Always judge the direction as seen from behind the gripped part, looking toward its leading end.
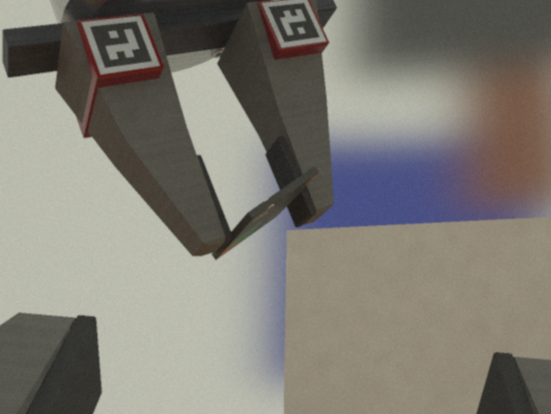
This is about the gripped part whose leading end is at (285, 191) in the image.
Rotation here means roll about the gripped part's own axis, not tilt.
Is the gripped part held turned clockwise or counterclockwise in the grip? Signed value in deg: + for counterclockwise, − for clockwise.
-17
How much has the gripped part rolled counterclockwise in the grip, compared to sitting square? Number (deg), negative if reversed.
-17
